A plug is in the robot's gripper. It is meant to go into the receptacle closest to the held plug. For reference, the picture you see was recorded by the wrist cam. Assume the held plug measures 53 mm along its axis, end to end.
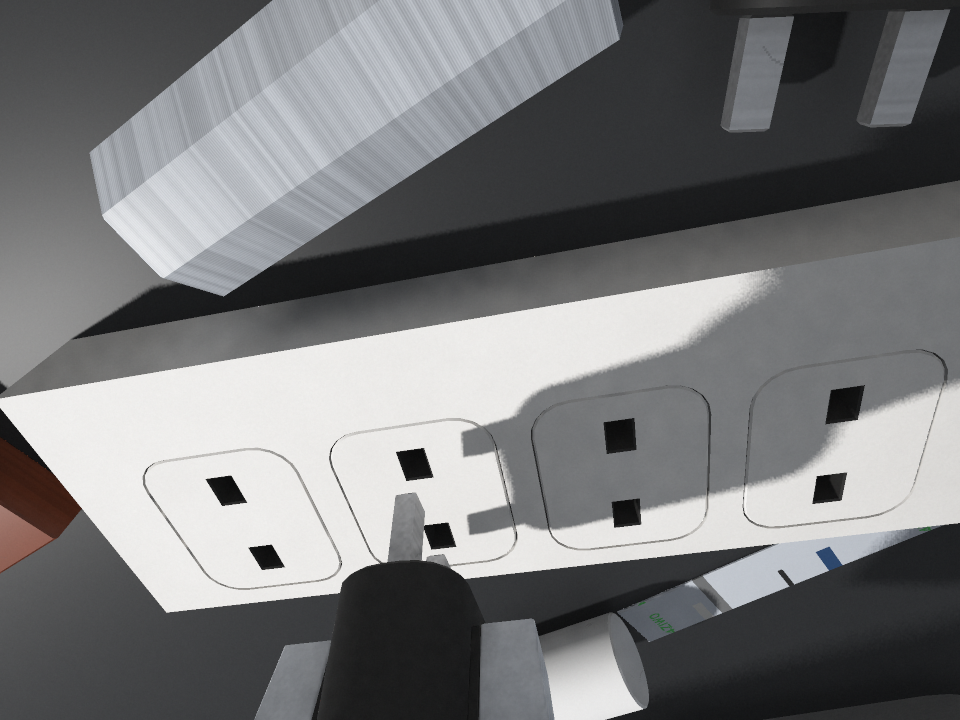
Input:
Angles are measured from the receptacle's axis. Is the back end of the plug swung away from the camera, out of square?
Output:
Yes
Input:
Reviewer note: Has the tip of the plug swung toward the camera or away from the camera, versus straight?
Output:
The tip has swung 8° toward the camera.
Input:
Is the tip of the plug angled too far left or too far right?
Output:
Too far left
